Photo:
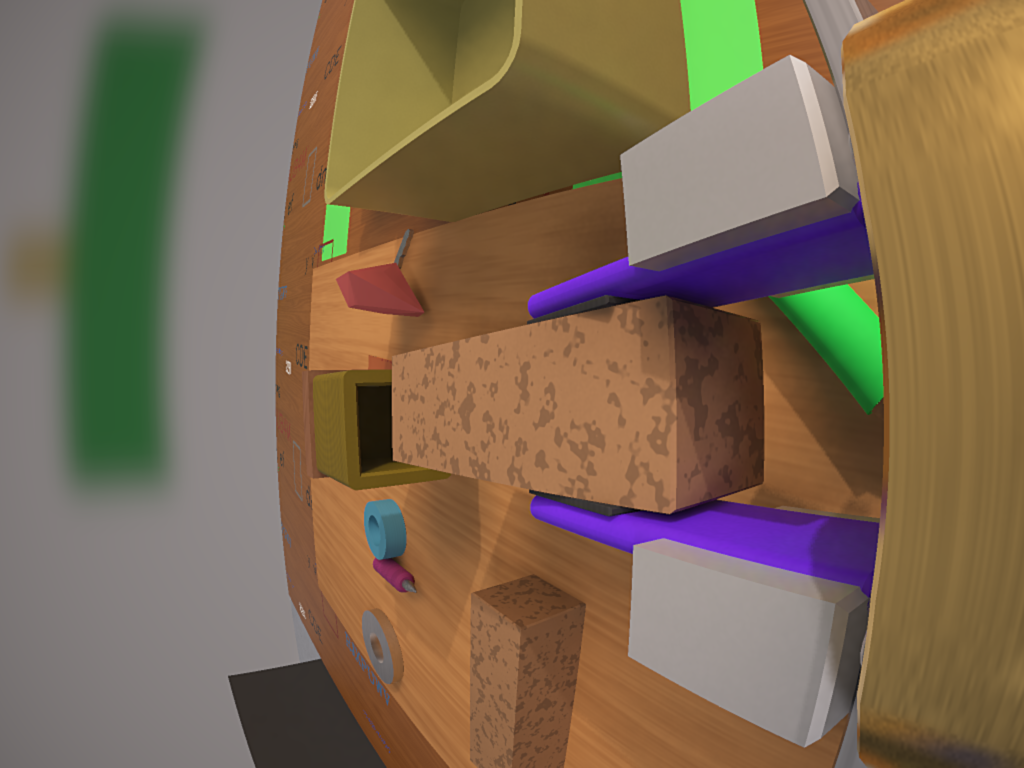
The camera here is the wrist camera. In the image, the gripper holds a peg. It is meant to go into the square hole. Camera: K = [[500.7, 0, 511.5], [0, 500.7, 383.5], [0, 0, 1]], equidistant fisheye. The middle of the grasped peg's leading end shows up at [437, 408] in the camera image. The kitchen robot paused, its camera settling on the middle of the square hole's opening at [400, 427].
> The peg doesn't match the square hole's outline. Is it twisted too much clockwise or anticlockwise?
clockwise
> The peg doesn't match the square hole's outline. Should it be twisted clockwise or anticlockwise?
anticlockwise
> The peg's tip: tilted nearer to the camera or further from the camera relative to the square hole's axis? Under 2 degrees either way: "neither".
neither
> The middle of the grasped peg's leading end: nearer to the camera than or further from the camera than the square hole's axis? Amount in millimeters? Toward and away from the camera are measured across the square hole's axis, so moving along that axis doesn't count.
Nearer, 1.7 mm
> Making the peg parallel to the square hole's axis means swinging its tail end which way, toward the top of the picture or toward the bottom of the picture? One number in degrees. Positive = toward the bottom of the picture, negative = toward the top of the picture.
1
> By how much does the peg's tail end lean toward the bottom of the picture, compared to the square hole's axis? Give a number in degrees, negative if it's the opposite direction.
-1
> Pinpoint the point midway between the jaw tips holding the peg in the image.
[581, 406]
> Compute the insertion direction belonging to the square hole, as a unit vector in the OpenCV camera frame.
[-0.60, 0.02, 0.80]
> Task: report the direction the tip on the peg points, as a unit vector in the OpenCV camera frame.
[-0.59, 0.04, 0.80]
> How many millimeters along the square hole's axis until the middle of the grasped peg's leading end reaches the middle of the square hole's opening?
28.5 mm
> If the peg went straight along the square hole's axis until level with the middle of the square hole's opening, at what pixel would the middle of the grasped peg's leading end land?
[397, 406]
